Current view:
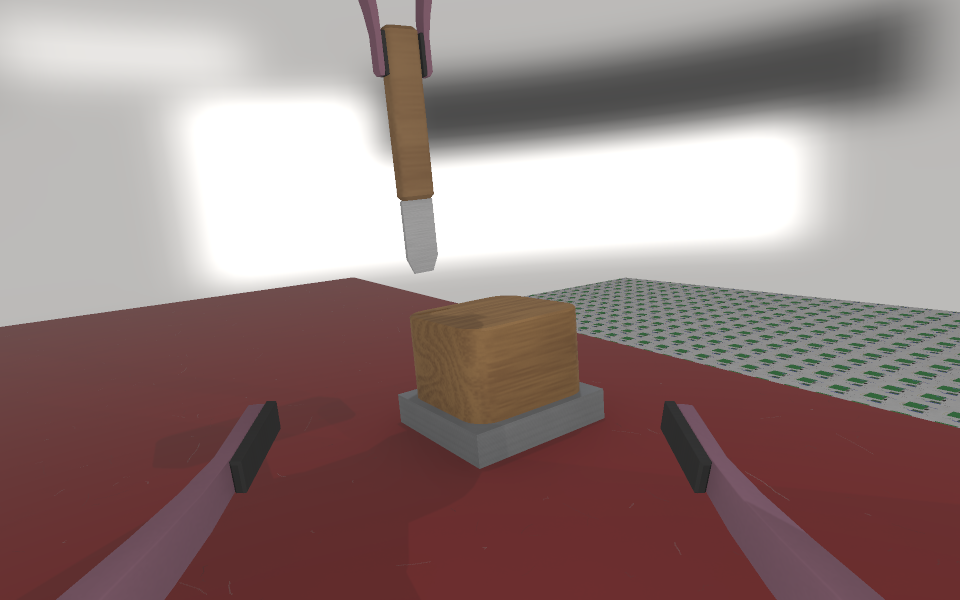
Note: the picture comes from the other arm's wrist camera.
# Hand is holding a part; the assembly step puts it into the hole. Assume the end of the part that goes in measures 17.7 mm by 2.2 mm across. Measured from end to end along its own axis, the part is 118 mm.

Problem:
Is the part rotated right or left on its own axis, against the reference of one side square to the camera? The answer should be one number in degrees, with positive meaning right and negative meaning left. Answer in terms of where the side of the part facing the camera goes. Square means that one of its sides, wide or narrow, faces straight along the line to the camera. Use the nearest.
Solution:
29
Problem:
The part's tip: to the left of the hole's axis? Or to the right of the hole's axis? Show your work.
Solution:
Leading end at x=424, y=272, hole at x=433, y=311
Gap along the axis ≈ 20.3 mm
Pushed straight in, it lands at x=427, y=310
Its miss has a component of 5.9 px left
Scale that way ≈ 1.92 px/mm
Offset = 5.9 / 1.92 = 3.1 mm
Final answer: left
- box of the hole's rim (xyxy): [416, 308, 450, 315]
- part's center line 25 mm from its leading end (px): x=418, y=223
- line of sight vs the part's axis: 81°
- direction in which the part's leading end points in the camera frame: [0.09, 0.97, 0.21]
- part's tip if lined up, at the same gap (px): x=430, y=272
